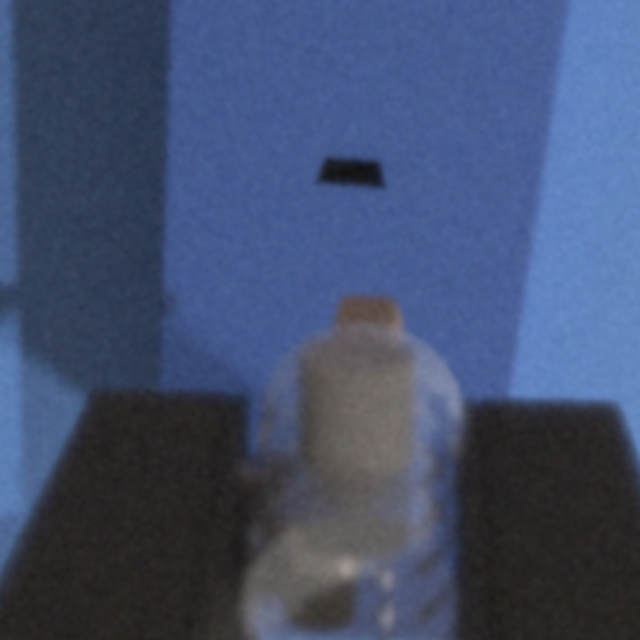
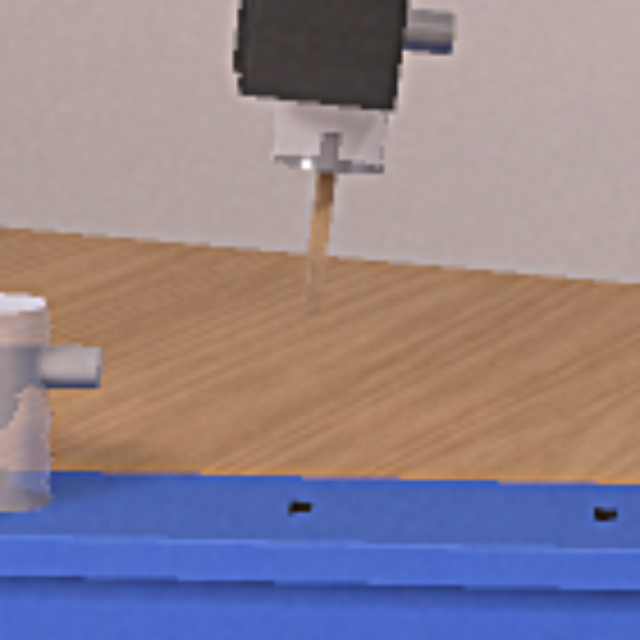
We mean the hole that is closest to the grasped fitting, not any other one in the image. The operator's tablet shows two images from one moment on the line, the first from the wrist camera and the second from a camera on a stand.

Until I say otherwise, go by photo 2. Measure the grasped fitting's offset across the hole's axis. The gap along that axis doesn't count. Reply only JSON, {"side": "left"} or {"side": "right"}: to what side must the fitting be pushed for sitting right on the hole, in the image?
{"side": "left"}

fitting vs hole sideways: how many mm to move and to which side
0.7 mm, left

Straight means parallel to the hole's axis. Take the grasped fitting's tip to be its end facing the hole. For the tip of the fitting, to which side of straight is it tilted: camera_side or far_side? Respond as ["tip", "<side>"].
["tip", "camera_side"]

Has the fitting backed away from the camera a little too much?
No

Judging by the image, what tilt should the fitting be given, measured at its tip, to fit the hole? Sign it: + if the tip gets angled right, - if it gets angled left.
6°

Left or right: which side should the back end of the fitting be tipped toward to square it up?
Left

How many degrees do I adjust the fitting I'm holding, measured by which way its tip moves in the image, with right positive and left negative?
6°
